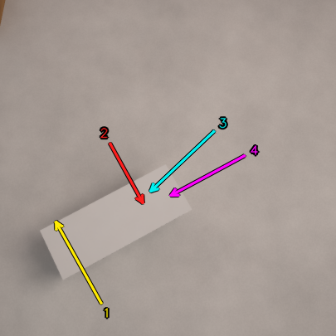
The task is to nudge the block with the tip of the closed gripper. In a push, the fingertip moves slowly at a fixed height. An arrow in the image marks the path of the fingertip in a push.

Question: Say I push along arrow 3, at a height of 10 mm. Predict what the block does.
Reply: It slides along with almost no turn.
